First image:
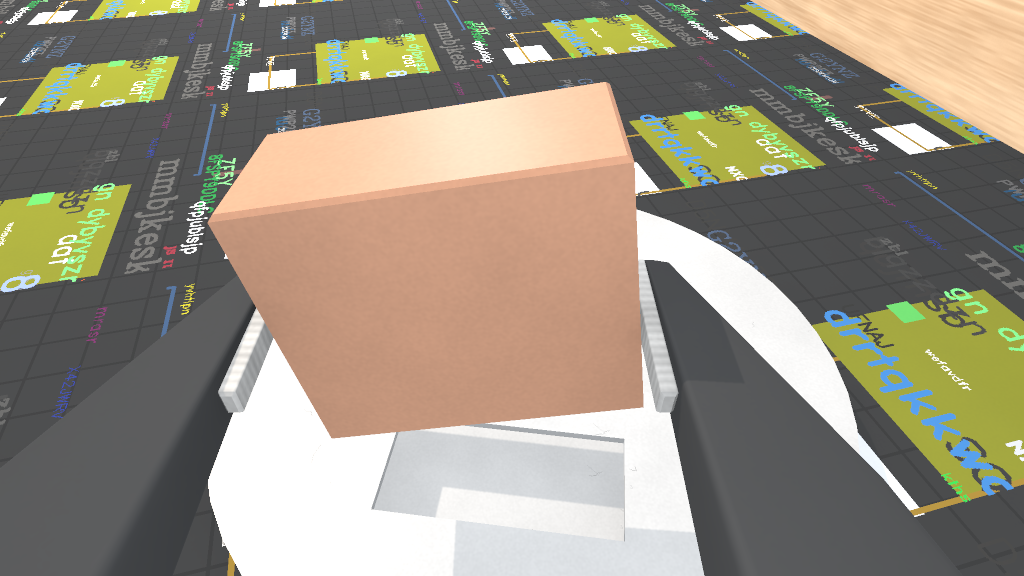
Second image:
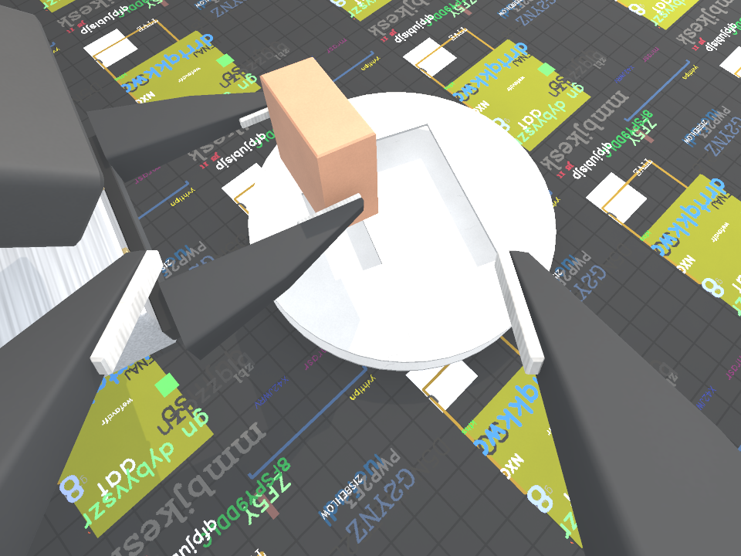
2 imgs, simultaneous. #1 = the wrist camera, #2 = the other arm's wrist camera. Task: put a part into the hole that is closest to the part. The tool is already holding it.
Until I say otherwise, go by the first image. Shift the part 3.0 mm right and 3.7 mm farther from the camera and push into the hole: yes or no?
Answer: No. Swing the part's top 9° right and 2° closer to the camera, pivoting on its bottom. Roll it 8° clockwise, as seen from its top. Then make that move, and push it straight in.
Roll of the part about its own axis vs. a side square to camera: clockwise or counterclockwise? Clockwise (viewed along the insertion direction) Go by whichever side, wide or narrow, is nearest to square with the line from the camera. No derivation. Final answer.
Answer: Clockwise
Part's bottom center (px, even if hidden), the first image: [486, 373]
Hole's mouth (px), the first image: [503, 472]
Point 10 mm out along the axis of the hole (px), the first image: [503, 448]
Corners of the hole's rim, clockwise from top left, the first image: [402, 414], [624, 438], [625, 541], [371, 509]
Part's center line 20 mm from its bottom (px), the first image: [464, 294]
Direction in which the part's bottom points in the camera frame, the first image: [0.16, 0.76, 0.63]
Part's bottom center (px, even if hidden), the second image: [327, 185]
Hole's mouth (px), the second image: [340, 227]
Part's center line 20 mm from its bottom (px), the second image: [322, 154]
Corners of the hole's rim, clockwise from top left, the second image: [301, 193], [345, 179], [382, 263], [335, 280]
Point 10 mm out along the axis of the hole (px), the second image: [339, 218]
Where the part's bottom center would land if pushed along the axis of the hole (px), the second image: [331, 226]
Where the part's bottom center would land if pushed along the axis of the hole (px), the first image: [491, 486]
